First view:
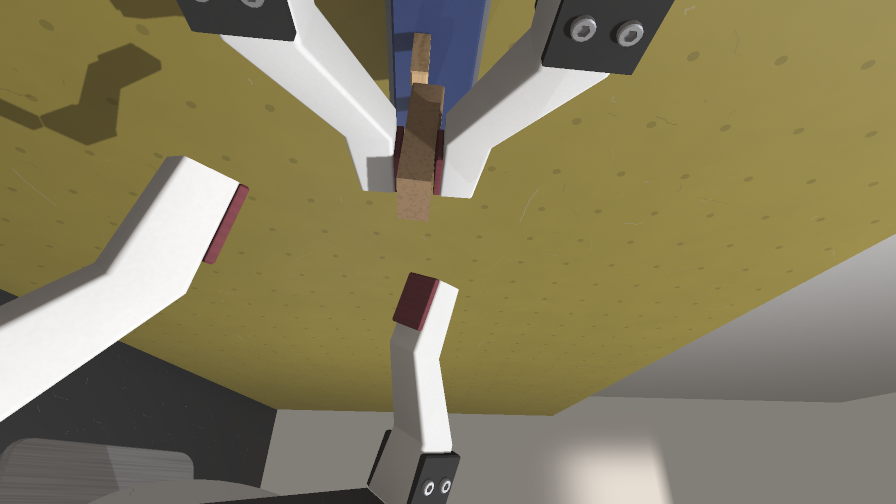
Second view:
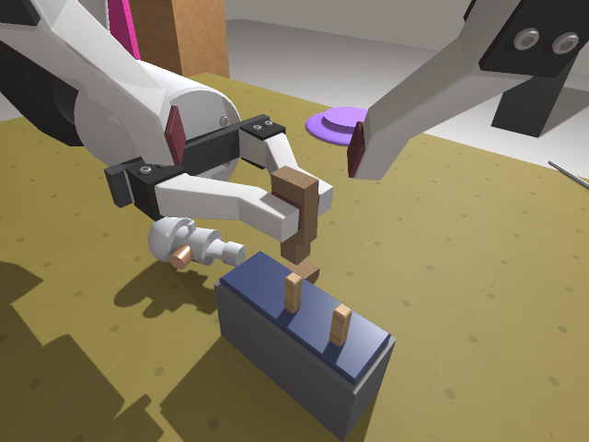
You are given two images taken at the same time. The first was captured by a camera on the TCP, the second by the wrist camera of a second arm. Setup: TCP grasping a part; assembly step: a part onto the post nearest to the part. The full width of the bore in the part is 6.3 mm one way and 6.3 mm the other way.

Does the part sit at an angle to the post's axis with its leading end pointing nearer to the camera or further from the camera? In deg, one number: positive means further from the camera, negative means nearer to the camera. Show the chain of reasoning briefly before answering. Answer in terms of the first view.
If it were straight, the part would be seen about 40° from end-on
It's seen about 39° from end-on
Its tail end leans 40 - 39 = 1° nearer to the camera, so its leading end points further from the camera
Final answer: 1
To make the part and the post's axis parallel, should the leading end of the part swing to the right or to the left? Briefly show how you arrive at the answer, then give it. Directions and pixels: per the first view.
Leading end at (428,97)
30 mm back along its center line: (417,169)
If it were straight, that would be at (422,171)
The difference has a component of 5.1 px to the left
At about 3.66 px/mm, that's 5.1 / 3.66 = 1.4 mm
Its tail end leans asin(1.4 / 30) = 3° that way, so its leading end points to the right
Final answer: Left
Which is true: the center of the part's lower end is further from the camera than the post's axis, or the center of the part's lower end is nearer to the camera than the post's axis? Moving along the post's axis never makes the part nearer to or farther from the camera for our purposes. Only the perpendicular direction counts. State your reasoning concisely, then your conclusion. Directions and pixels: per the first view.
The first view: leading end at (428,97), post at (418,80)
The second view: leading end at (295,255), post at (293,277)
Let g be the gap along the axis, d the offset away from the first view's camera, and s the offset to the right in the first view
s ≈ 3.3 mm
In the first view it looks 4.4 mm out along the axis: 0.62 g + 0.79 d - 0.01 s = 4.4
In the second view it looks 9.9 mm out along the axis: 0.7 g - 0.47 d + 0.54 s = 9.9
Solving: g = 10.1 mm, d = -2.3 mm
Final answer: Nearer
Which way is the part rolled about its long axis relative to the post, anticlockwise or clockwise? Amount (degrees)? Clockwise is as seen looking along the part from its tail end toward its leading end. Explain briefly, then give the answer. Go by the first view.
Across its leading end, its midline runs from (412,95) to (443,98)
Matched to the post, that would run from (412,95) to (443,98)
So it's rolled about 0°
Final answer: 0°
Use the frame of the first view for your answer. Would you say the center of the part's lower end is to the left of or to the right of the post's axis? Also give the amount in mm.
Right, 3.3 mm
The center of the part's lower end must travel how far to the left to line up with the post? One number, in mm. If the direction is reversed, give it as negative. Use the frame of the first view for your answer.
3.3
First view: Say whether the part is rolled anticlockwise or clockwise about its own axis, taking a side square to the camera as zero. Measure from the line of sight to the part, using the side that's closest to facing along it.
Anticlockwise
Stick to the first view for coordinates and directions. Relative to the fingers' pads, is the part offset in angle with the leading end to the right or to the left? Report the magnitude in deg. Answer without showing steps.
Right, 3°
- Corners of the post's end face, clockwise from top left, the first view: (412,73), (426,75), (425,86), (411,85)
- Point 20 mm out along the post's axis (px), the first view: (415,123)
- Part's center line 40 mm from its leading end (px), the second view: (294,178)
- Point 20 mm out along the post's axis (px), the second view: (295,244)
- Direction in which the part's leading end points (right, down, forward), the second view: [0.01, 0.79, 0.61]
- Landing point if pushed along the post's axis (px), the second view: (294,271)
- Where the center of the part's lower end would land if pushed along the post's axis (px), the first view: (429,75)
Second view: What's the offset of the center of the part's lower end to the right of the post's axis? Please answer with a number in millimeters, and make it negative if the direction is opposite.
0.5
